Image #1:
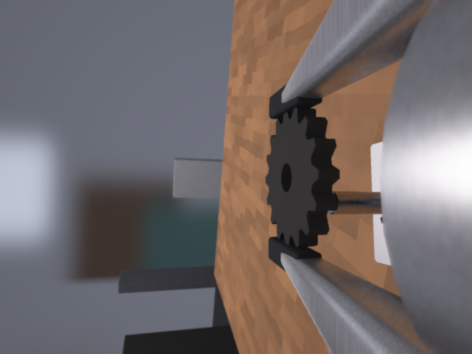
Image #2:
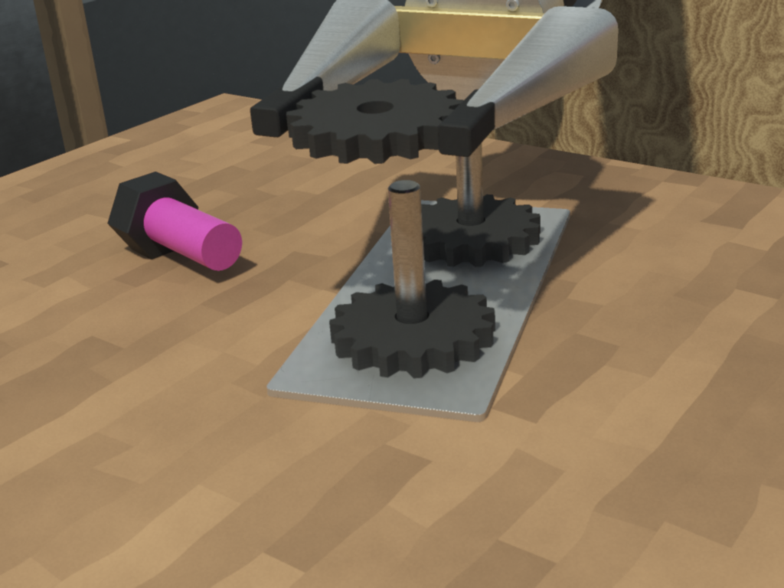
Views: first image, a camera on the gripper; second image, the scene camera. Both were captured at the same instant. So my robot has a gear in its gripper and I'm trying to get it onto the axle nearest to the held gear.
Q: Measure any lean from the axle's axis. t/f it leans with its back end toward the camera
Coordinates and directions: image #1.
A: false

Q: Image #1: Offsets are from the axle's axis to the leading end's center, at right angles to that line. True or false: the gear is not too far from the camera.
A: True

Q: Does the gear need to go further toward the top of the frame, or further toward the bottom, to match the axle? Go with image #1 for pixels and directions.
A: Further toward the bottom

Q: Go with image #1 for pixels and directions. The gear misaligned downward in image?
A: No

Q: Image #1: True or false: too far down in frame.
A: False
